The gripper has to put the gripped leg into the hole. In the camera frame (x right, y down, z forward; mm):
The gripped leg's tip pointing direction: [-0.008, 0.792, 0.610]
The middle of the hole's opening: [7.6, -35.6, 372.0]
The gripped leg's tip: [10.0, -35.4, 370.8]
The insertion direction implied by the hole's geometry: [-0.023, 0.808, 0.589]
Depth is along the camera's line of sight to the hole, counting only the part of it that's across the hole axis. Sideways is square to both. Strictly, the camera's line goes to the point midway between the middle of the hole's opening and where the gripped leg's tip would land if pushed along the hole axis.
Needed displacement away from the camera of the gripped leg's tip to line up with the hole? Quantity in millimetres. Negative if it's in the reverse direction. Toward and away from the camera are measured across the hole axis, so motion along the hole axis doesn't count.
1.0
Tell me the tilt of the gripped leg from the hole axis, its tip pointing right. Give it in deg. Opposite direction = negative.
1
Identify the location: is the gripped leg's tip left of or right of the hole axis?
right
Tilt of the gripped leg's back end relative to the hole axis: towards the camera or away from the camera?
towards
